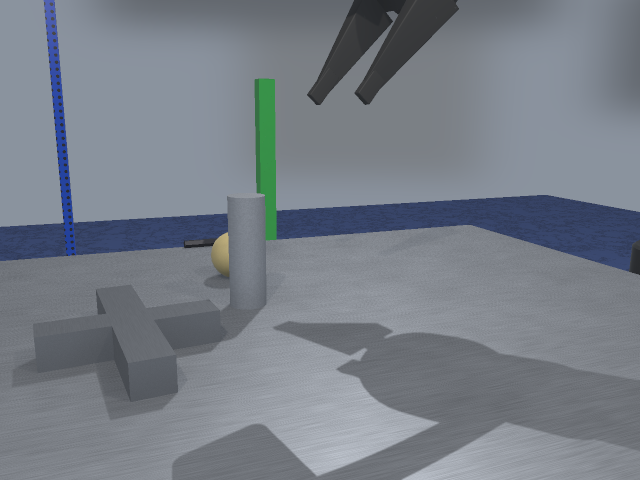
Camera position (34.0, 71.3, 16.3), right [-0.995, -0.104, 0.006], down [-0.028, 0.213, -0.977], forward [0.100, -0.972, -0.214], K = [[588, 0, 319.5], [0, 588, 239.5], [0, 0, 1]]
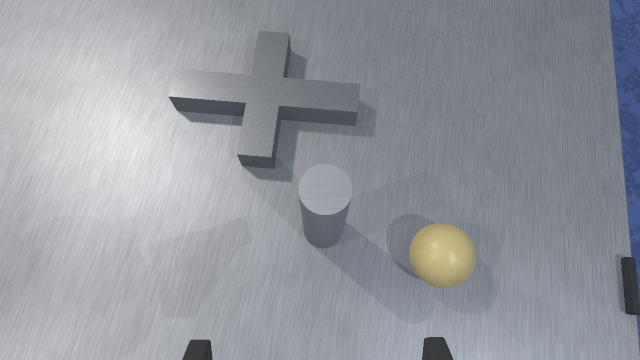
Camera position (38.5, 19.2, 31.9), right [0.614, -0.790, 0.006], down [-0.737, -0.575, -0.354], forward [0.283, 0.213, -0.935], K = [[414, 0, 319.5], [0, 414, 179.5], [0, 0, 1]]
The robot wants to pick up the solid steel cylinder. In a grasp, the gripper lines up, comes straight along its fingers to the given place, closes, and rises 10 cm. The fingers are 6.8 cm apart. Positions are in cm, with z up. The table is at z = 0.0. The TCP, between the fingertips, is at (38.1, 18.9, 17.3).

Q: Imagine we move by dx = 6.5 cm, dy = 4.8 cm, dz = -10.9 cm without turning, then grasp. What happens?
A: It's held firmly, and lifts cleanly.

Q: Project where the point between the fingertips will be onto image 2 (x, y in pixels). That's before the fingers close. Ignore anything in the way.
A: (320, 211)

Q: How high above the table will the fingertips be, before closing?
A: 6.4 cm

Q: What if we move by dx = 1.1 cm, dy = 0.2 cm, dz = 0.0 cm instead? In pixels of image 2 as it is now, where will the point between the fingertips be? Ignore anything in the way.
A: (332, 323)

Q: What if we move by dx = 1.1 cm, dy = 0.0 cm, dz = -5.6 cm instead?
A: (332, 330)

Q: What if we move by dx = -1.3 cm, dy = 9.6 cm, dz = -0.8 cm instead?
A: (98, 217)

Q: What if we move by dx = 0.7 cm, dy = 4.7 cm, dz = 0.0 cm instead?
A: (225, 252)

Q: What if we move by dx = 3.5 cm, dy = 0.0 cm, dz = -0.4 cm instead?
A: (378, 271)

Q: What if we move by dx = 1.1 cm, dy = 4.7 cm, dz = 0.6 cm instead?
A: (228, 237)
